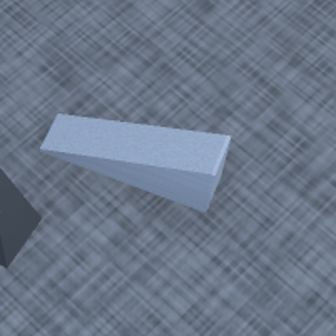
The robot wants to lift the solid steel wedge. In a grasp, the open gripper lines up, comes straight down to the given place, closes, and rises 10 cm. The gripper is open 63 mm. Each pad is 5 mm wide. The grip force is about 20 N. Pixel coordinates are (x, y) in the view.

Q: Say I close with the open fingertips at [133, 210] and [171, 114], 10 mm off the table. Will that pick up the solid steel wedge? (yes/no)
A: yes
